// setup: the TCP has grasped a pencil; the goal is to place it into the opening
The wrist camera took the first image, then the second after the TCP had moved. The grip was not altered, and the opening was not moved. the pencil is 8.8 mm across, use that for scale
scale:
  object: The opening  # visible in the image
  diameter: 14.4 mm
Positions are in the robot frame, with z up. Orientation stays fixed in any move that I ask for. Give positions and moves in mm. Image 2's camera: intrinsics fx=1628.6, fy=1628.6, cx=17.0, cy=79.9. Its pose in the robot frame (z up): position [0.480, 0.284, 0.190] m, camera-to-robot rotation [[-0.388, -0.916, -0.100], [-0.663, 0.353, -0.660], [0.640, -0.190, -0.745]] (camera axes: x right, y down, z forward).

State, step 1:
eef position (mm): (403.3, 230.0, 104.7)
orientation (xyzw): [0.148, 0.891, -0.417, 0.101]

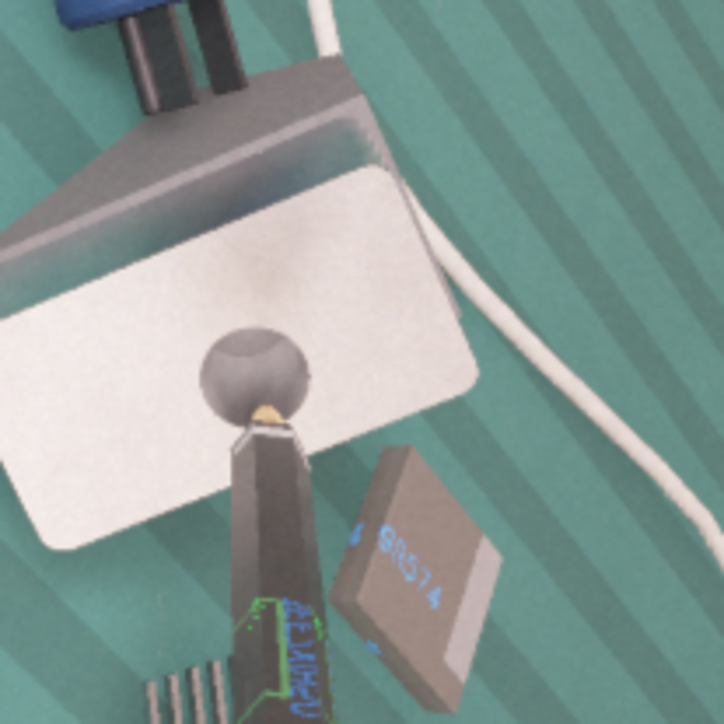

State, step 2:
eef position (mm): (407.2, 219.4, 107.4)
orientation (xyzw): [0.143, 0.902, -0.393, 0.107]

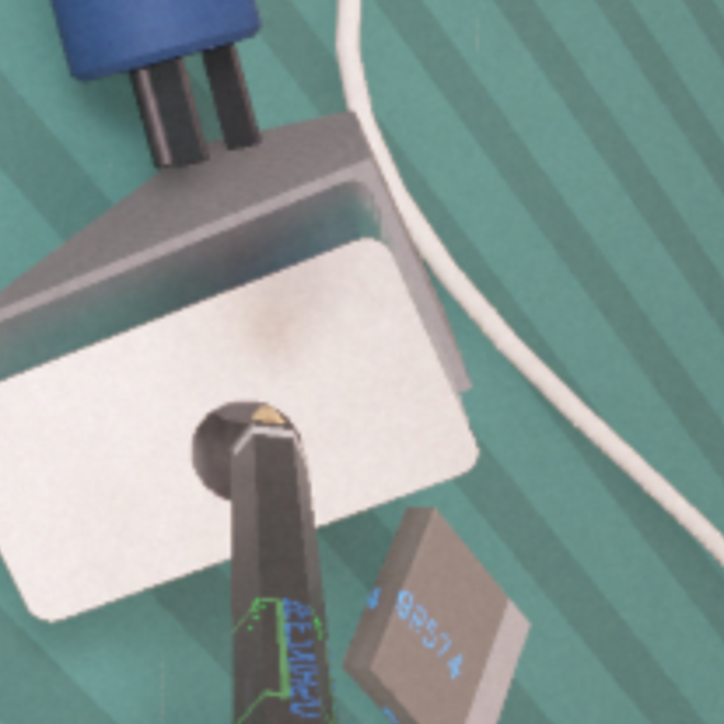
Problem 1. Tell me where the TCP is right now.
(407.2, 219.4, 107.4)
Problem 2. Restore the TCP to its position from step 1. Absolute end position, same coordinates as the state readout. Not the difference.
(403.3, 230.0, 104.7)
